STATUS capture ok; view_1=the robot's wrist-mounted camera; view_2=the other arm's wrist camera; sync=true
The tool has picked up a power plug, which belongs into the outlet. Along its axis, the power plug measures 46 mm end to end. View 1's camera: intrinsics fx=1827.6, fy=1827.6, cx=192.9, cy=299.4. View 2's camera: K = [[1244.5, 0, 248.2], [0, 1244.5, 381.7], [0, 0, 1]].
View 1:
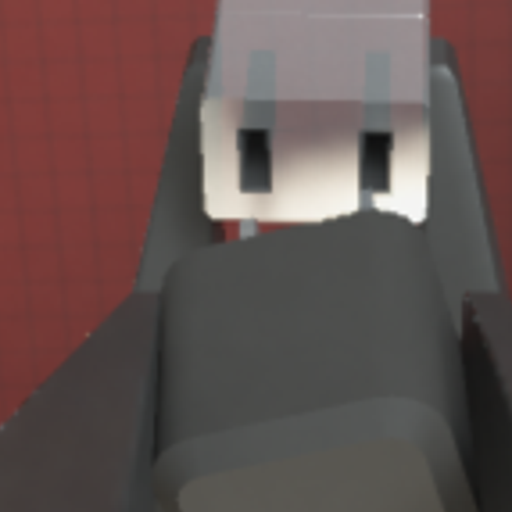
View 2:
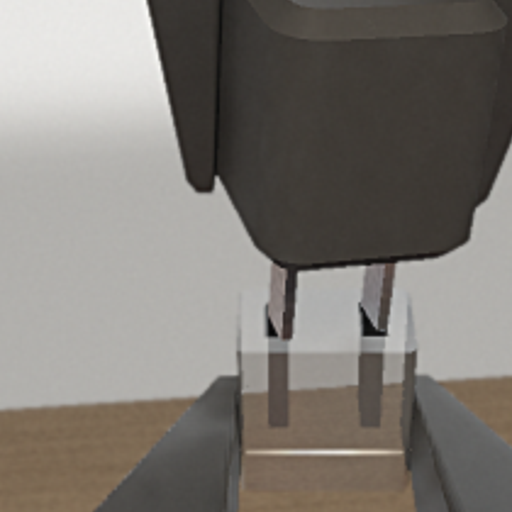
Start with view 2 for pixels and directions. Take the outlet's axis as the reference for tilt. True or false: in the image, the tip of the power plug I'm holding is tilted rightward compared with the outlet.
False

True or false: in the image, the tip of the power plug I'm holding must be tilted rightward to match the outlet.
True

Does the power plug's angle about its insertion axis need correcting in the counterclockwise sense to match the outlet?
No.

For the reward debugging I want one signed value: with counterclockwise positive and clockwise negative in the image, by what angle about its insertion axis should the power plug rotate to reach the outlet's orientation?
-16°

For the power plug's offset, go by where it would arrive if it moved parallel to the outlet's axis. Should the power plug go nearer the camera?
No

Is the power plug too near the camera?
Yes

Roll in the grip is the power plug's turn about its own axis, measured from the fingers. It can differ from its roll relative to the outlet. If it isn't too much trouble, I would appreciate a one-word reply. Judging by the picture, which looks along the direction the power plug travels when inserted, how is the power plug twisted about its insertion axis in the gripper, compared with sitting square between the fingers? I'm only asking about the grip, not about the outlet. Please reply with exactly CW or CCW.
CCW
